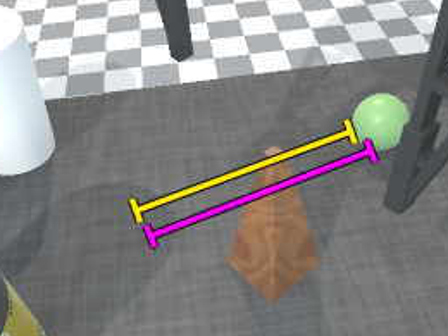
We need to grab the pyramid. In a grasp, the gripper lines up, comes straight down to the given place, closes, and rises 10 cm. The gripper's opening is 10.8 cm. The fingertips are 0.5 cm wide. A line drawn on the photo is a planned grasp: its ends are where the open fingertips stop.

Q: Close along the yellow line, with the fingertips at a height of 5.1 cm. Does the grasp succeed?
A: No.
